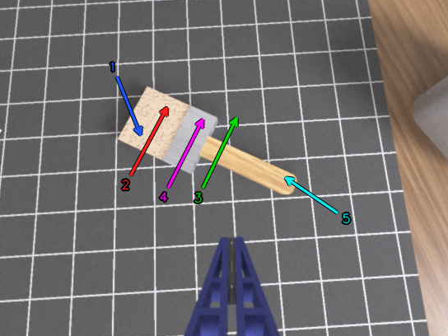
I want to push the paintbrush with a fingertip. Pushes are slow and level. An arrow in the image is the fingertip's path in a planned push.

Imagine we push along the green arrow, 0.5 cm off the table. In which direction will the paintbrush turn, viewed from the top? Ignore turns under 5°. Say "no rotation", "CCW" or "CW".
CCW

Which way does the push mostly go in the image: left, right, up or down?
up
